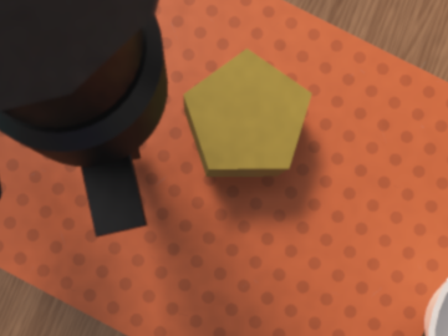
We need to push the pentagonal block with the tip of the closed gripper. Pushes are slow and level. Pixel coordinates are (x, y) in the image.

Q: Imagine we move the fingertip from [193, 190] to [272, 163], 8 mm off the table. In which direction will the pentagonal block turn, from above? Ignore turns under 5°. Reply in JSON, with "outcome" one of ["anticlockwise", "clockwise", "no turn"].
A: {"outcome": "anticlockwise"}

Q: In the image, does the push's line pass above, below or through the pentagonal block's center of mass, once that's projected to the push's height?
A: Below it

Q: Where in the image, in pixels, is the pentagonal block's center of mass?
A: [244, 121]

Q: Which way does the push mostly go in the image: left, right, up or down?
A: right
